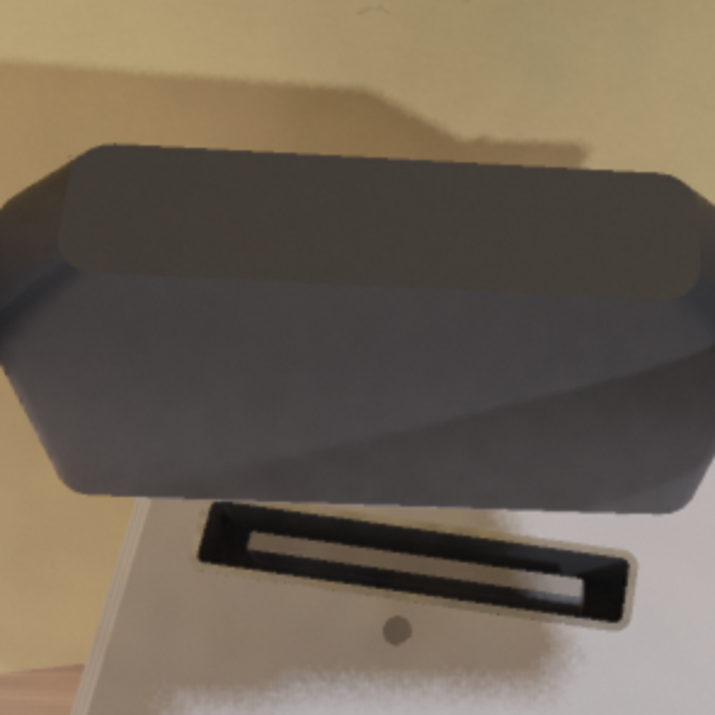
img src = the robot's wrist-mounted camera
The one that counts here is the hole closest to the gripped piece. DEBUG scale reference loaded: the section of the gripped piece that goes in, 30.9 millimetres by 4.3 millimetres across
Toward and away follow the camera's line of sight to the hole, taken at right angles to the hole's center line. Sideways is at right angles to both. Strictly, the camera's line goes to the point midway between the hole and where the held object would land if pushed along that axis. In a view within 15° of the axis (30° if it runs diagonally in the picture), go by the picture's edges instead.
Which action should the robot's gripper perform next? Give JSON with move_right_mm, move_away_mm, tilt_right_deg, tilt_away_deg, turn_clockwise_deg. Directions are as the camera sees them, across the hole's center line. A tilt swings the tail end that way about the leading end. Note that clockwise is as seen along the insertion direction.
{"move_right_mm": -0.1, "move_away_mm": 1.0, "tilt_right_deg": -6, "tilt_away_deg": 4, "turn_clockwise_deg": 9}
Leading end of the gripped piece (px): (383, 473)
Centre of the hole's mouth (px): (412, 560)
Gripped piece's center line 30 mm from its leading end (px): (386, 251)
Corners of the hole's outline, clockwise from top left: (212, 499), (630, 559), (621, 624), (194, 562)
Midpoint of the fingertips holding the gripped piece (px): (389, 265)
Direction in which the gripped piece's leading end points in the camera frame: [-0.11, 0.49, 0.86]
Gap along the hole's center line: 2.00 cm
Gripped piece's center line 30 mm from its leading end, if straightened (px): (301, 238)
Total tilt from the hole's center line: 8°
